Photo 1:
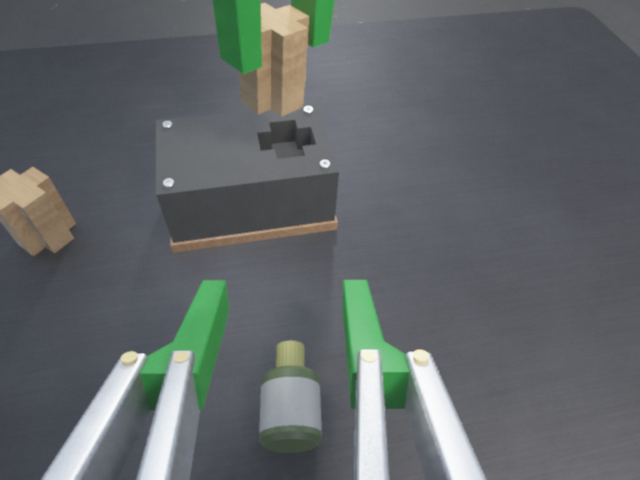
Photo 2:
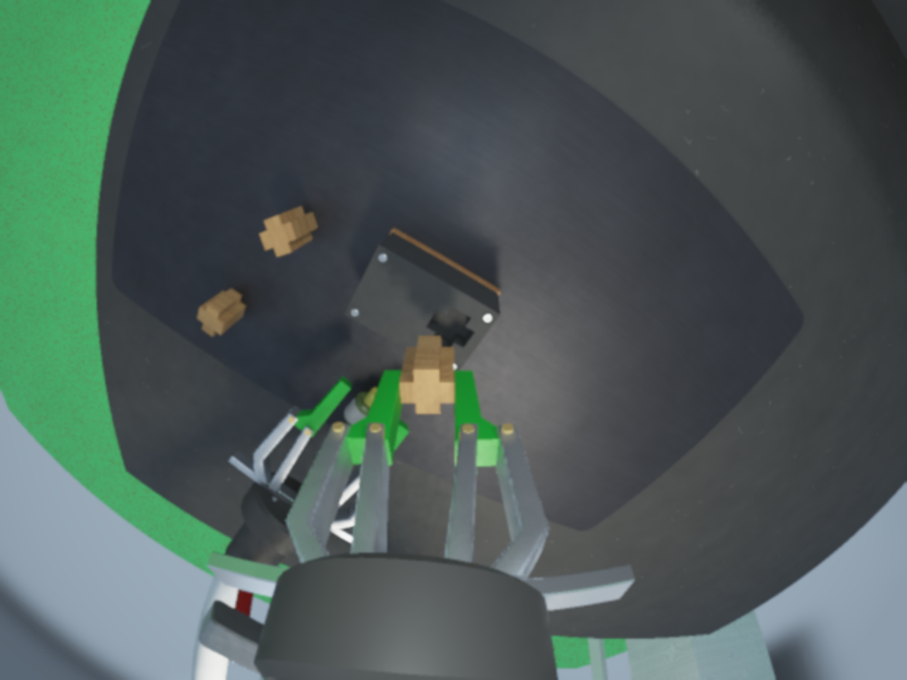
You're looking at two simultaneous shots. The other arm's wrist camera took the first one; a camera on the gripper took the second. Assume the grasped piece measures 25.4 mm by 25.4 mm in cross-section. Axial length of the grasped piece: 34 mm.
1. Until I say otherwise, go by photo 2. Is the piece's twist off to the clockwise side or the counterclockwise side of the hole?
counterclockwise
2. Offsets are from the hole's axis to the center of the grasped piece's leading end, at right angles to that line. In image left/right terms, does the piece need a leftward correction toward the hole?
No
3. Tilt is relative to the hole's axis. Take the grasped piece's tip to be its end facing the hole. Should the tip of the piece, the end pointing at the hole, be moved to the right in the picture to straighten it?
Yes
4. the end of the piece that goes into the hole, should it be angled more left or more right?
right
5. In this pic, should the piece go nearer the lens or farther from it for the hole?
Nearer
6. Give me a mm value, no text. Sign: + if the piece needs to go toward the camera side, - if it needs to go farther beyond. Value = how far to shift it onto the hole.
4
